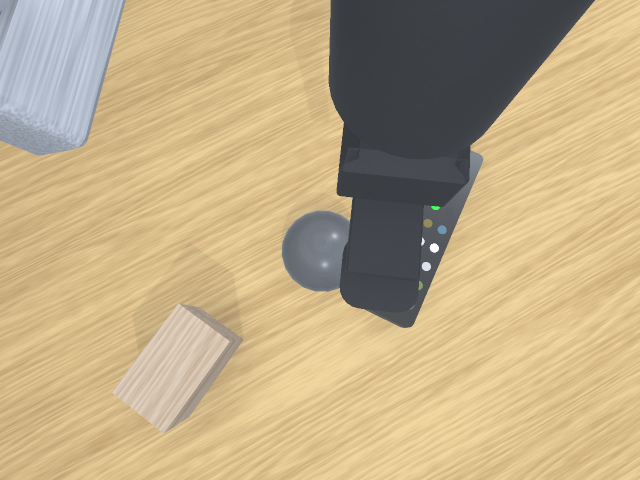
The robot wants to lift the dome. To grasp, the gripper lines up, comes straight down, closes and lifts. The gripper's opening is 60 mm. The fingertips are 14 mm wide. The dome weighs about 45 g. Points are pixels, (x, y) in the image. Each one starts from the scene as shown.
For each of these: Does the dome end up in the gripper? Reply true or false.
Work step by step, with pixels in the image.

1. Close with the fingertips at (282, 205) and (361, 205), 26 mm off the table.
Way in: clear.
Between the pads: nothing. They close 3 mm short of it.
Answer: false

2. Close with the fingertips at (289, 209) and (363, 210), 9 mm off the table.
Way in: clear.
The fingers overlap it by 12 mm from their tips.
They only catch its edge, so the first finger pushes it aside.
Answer: false
